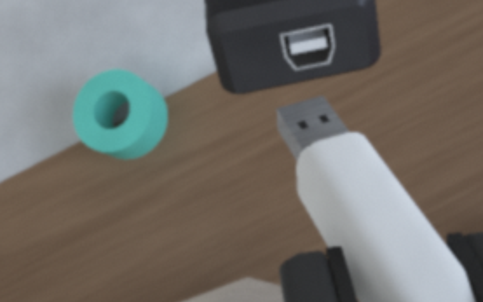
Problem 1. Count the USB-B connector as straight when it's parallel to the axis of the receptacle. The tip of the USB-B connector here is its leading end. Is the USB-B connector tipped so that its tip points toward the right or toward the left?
Its tip points toward the left.
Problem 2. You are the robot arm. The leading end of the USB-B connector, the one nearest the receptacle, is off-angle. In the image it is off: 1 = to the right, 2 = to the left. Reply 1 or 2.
2
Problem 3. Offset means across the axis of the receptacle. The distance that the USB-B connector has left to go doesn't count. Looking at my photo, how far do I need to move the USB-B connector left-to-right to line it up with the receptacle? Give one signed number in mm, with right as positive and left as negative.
+4.1 mm
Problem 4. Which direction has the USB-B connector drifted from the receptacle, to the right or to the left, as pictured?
It has drifted to the left.
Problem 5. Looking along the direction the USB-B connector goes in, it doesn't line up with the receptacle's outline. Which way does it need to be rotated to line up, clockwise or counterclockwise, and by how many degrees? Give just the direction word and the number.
counterclockwise 7
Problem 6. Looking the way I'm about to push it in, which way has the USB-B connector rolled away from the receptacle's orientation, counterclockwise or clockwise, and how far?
Clockwise, 7°.
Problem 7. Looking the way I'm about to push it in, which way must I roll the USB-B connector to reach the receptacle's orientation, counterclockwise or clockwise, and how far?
Counterclockwise, 7°.
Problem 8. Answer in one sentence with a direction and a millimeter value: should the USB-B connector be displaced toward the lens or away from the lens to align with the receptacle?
It should be displaced 2.2 mm toward the lens.
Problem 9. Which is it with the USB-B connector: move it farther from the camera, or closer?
Move it closer to the camera, 2.2 mm.
